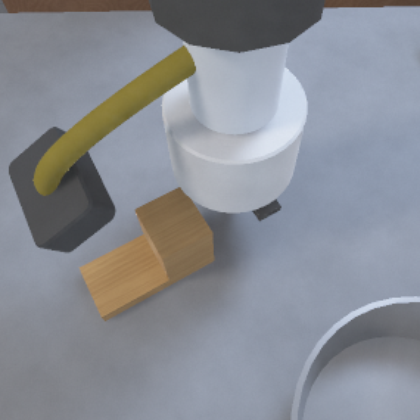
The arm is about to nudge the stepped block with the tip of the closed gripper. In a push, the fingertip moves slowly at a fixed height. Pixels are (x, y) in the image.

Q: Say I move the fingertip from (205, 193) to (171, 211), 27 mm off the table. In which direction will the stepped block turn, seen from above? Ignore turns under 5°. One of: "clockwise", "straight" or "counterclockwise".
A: counterclockwise
